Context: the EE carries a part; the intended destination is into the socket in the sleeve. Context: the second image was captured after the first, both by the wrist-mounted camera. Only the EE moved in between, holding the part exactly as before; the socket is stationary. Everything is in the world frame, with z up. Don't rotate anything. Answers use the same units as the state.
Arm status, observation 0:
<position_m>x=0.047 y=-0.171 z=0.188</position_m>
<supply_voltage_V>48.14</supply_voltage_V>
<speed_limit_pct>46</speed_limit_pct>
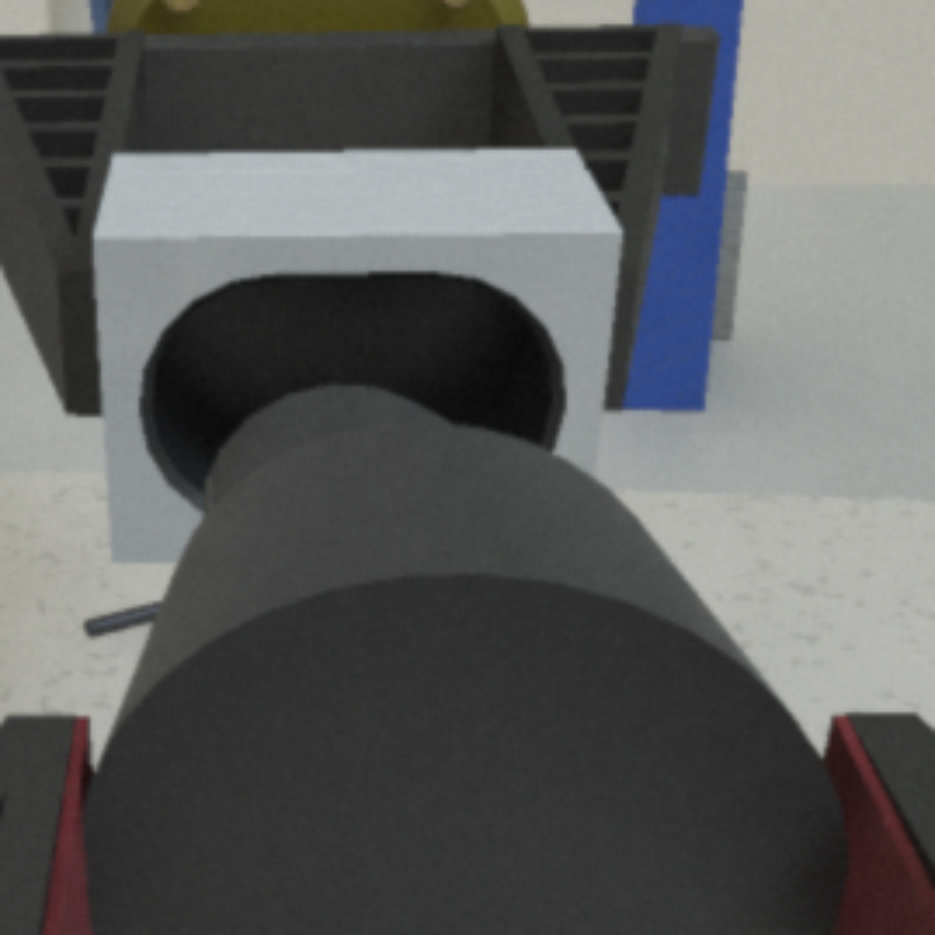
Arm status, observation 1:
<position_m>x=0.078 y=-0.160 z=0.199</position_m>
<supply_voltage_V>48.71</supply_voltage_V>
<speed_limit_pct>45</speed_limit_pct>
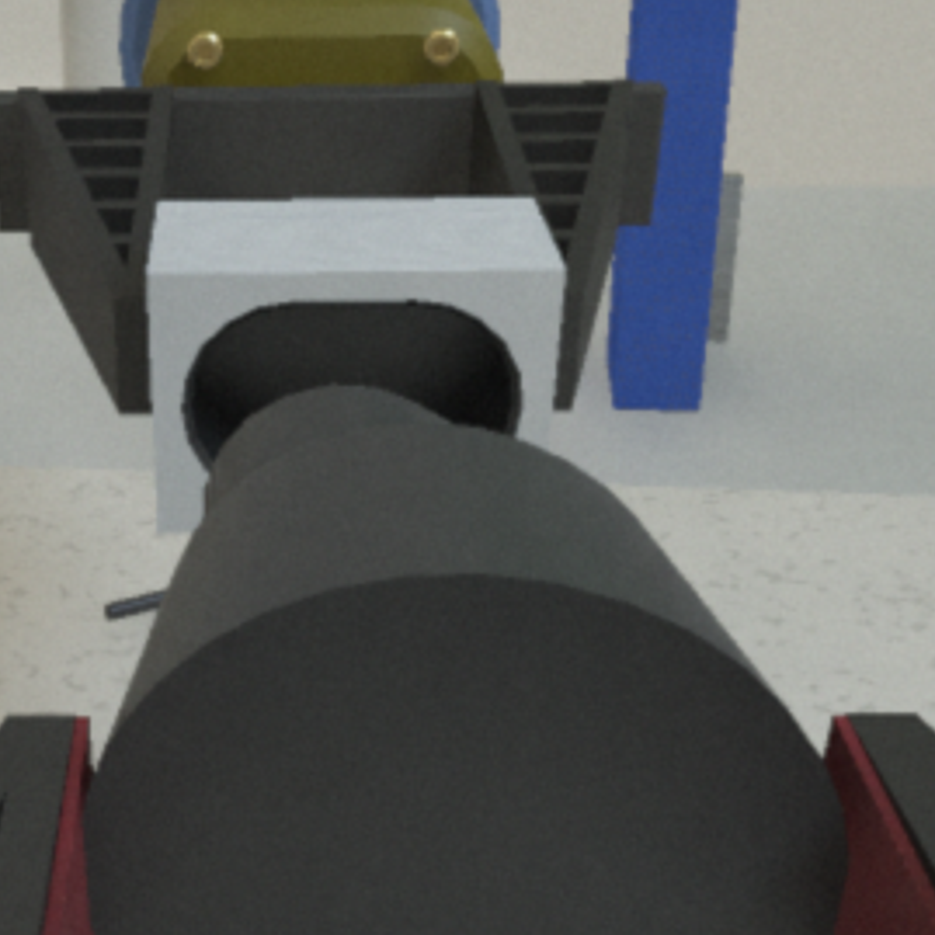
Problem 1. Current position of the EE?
x=0.078 y=-0.160 z=0.199
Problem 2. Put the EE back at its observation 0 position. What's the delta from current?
x=-0.031 y=-0.011 z=-0.011
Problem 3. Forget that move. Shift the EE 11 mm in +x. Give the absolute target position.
x=0.089 y=-0.160 z=0.199
